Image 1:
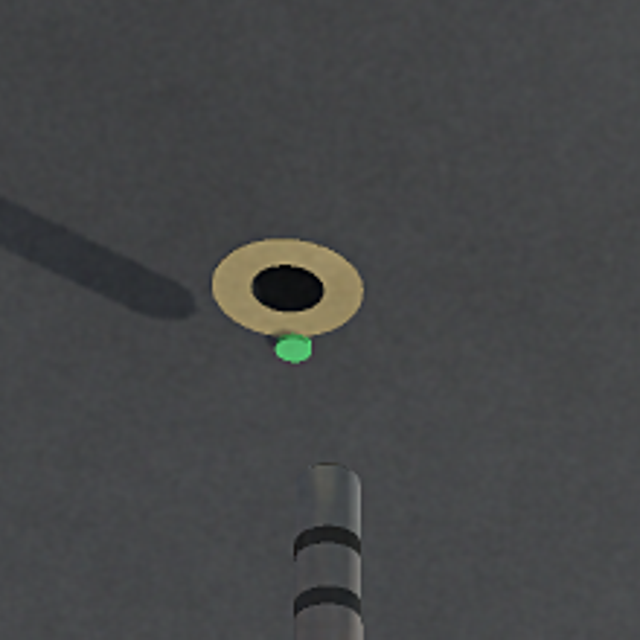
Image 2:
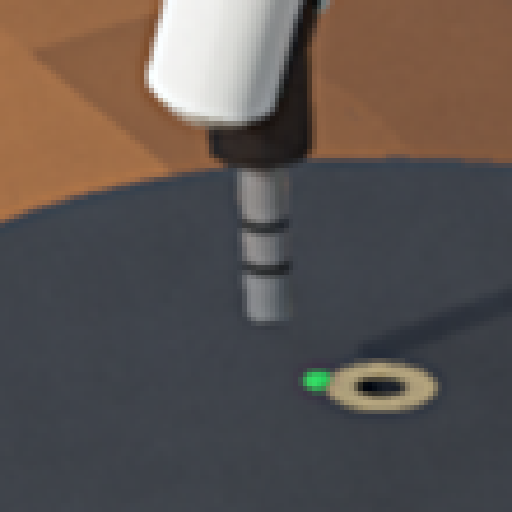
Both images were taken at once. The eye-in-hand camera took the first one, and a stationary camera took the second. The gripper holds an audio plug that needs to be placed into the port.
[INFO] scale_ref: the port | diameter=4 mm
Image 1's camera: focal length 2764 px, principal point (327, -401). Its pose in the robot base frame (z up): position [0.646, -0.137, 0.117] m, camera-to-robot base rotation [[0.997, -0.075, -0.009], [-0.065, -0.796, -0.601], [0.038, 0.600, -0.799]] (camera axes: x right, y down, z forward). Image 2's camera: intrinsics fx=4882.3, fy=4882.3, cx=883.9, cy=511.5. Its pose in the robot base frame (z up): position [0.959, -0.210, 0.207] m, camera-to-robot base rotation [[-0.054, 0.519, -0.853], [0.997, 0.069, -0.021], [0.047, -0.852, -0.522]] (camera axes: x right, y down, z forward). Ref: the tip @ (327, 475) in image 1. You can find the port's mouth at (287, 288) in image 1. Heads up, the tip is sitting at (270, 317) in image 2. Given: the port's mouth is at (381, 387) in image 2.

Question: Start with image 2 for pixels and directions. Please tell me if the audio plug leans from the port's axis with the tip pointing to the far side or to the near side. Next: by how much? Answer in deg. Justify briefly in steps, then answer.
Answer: If it were straight, the audio plug would be seen about 66° from end-on
It's seen about 63° from end-on
Its tail end leans 66 - 63 = 3° to the near side, so its tip points to the far side
Answer: Far side, 3°
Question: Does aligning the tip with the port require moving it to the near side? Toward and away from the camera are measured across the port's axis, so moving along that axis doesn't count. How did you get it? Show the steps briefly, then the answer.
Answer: Image 2: tip at (270, 317), port at (381, 387)
Image 1: tip at (327, 475), port at (287, 288)
Let g be the gap along the axis, d the offset away from image 2's camera, and s the offset to the right in image 2
s ≈ -8.3 mm
In image 2 it looks 5.2 mm out along the axis: 0.91 g + 0.42 d + 0.01 s = 5.2
In image 1 it looks 3.0 mm across the axis (right is positive): -0.96 d - 0.27 s = 3.0
Solving: g = 6.2 mm, d = -0.8 mm
Answer: No
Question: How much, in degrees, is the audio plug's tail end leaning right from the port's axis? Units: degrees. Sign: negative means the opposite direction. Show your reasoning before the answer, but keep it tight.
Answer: Tip at (270, 317)
10 mm back along its center line: (264, 196)
If it were straight, that would be at (270, 194)
The difference has a component of 5.7 px left
At about 13.6 px/mm, that's 5.7 / 13.6 = 0.4 mm
Its tail end leans asin(0.4 / 10) = 2° that way, so its tip points right
Answer: -2
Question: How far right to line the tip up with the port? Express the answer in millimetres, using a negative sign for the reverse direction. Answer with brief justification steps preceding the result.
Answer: Tip at (270, 317), port at (381, 387)
Gap along the axis ≈ 6.1 mm
Pushed straight in, it lands at (270, 390)
Its miss has a component of 110.1 px left
Scale that way ≈ 13.28 px/mm
Offset = 110.1 / 13.28 = 8.3 mm
Answer: 8.3
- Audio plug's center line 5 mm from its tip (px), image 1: (327, 557)
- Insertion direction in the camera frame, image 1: [0.05, -0.60, 0.79]
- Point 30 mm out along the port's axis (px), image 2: (383, 15)
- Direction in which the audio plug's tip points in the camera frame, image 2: [-0.01, 0.87, 0.49]
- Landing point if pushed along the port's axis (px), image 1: (333, 381)
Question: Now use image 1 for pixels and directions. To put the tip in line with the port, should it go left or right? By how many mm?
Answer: Left, 2.9 mm
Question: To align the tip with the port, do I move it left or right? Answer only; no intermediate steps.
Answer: Left
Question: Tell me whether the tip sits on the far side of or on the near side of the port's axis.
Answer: Far side
